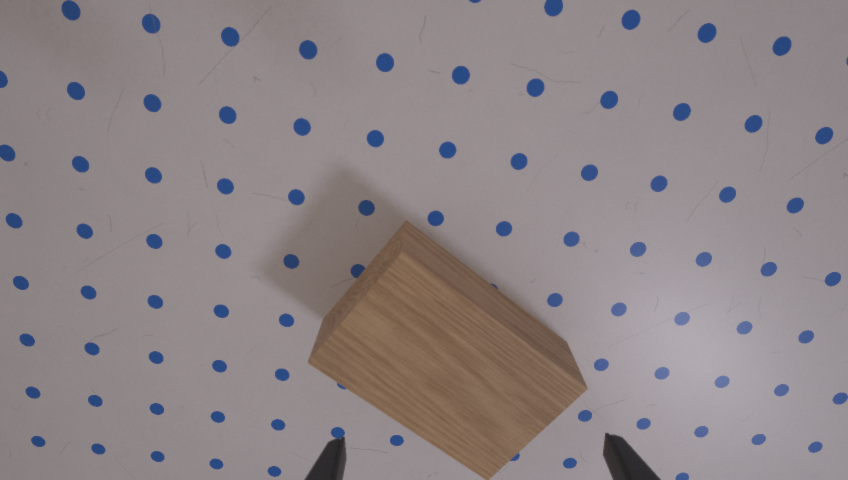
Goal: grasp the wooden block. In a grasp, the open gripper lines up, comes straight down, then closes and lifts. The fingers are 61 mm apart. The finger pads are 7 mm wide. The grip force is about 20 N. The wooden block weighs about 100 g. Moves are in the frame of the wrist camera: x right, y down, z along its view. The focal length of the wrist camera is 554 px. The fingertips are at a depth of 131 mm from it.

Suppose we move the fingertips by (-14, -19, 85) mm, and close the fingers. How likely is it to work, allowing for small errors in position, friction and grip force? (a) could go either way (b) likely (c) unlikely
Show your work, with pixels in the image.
Open fingertips: (341, 316) and (497, 314)
Their height above the table: 18 mm
Way in: a finger hits the wooden block at (336, 344).
Answer: c

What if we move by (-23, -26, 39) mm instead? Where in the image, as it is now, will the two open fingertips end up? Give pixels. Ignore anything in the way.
(287, 314) and (485, 311)
